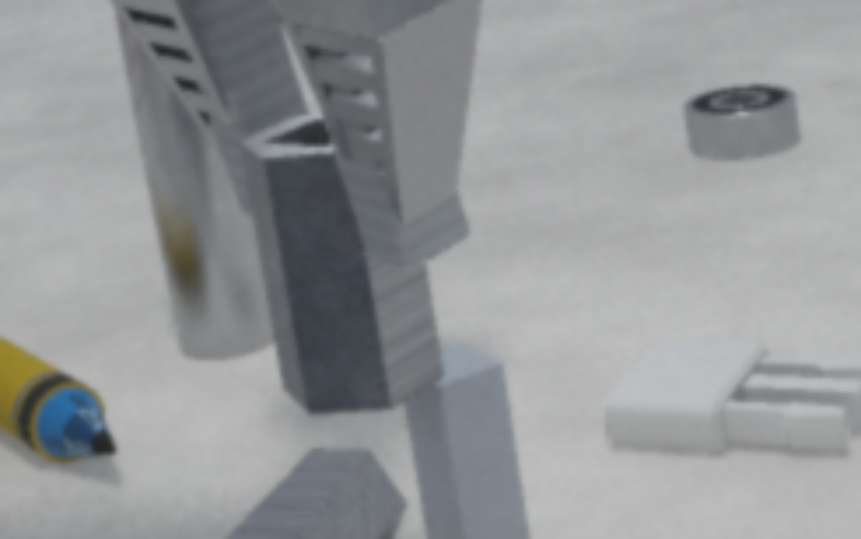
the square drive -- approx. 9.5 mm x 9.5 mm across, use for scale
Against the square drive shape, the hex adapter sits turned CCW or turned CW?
CCW
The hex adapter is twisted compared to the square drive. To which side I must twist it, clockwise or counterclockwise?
Clockwise
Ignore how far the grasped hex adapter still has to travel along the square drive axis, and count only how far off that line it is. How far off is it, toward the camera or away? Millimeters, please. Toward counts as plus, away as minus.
+2.3 mm
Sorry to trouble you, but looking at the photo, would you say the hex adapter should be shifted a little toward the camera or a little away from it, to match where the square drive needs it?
away
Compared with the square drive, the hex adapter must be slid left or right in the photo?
Right
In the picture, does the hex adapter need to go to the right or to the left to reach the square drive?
It needs to go to the right.
